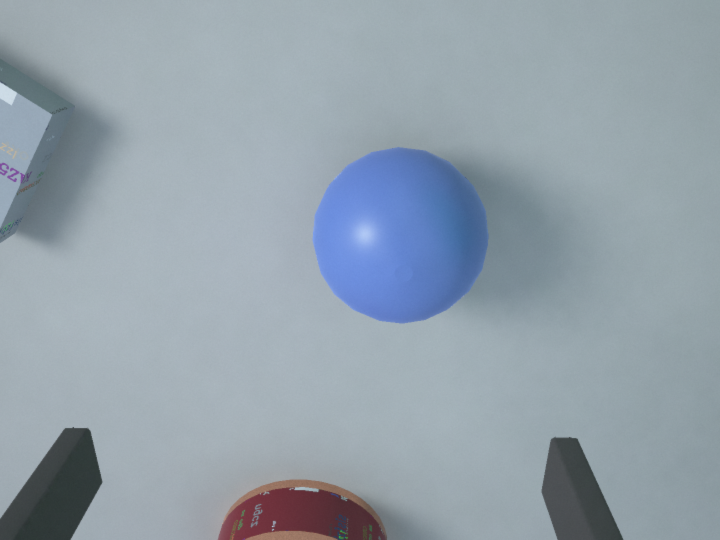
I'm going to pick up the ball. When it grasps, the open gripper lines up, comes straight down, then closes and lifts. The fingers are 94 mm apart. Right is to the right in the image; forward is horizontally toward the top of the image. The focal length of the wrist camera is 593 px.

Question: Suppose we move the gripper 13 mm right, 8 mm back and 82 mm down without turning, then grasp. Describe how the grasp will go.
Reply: It slips out as the fingers close.

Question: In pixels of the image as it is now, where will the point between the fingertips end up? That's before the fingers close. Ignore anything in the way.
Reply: (378, 304)
